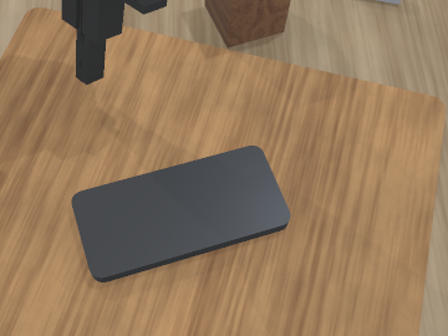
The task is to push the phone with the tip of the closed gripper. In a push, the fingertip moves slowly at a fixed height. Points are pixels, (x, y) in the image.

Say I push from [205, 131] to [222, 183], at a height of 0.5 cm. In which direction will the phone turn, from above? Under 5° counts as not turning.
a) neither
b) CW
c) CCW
b
